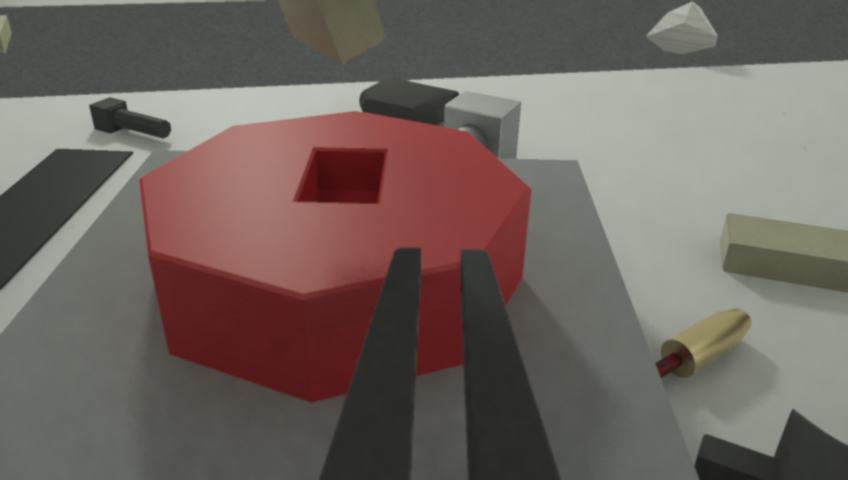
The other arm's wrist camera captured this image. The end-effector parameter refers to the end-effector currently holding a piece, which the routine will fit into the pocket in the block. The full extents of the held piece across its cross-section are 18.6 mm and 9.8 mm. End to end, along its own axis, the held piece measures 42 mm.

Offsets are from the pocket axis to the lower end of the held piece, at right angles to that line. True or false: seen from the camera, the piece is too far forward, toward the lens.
False

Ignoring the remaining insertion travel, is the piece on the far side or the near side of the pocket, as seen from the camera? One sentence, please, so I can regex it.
It is on the far side.

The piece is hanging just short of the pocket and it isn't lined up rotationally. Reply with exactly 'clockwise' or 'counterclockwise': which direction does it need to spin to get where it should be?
clockwise

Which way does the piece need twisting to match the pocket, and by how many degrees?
Clockwise, 37°

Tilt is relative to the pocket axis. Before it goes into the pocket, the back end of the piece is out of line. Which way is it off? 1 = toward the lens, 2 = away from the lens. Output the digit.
1

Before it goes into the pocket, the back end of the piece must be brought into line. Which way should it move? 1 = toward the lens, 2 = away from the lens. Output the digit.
2

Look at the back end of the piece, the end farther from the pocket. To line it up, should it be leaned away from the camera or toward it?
Away

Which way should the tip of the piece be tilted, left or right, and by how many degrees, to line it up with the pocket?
Left, 17 degrees

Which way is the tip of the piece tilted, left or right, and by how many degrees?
Right, 17 degrees

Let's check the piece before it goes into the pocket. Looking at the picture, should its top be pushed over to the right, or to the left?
Right
